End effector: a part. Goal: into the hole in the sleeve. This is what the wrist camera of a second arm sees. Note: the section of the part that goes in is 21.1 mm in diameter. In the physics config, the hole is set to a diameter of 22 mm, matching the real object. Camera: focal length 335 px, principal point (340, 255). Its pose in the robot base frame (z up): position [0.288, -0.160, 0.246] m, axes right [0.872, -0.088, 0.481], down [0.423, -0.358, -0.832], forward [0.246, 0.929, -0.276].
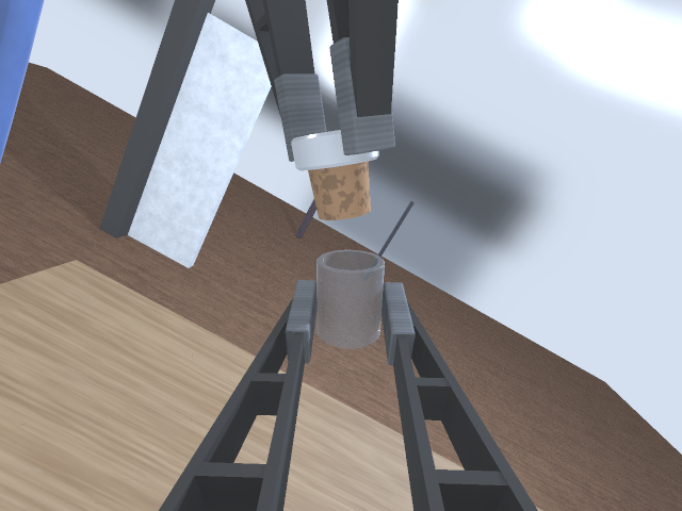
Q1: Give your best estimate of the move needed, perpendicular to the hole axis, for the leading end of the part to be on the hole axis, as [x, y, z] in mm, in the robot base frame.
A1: [2.6, 1.7, 1.3]
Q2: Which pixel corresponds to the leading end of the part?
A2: (344, 213)
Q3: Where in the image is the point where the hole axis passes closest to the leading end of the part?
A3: (352, 212)
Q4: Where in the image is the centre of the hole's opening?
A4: (350, 260)
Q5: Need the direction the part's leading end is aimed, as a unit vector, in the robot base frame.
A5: [0.60, -0.07, -0.80]
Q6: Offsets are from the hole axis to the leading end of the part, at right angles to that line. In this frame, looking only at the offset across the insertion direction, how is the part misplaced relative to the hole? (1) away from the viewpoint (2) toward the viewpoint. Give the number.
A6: 2
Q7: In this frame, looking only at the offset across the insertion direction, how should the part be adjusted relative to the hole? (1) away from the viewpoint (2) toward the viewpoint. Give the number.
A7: 1
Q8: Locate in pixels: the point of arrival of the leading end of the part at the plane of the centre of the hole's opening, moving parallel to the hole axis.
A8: (343, 261)
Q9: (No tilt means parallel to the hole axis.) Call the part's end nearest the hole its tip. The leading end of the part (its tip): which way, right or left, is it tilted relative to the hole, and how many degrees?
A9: Right, 9°
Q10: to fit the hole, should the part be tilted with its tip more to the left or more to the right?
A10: left
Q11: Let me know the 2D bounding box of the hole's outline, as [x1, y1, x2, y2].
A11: [322, 251, 378, 270]
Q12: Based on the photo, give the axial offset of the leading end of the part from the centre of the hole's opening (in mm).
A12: 18.8 mm
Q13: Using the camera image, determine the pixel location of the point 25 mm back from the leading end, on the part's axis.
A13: (334, 143)
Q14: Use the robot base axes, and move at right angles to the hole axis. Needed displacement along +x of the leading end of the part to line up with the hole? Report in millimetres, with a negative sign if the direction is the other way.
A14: 2.6
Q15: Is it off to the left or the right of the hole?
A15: left
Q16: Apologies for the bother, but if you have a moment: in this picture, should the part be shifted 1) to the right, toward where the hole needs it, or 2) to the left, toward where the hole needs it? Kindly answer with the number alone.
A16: 1
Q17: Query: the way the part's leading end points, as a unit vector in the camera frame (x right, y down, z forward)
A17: [0.14, 0.94, 0.31]
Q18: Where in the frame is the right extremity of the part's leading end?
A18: (370, 210)
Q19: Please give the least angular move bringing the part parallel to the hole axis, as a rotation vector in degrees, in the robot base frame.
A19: [2, 9, 1]
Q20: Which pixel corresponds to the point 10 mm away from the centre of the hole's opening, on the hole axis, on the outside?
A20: (351, 235)
